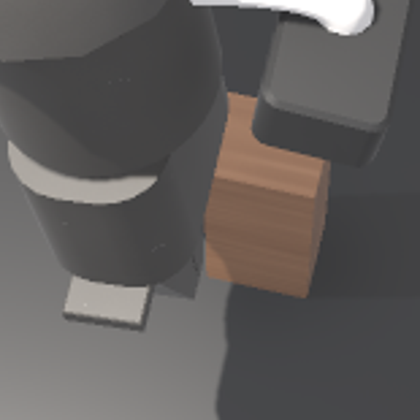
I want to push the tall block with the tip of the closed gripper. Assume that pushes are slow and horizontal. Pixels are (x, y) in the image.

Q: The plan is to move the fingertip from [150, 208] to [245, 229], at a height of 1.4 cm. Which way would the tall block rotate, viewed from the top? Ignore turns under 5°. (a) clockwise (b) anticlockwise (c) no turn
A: c
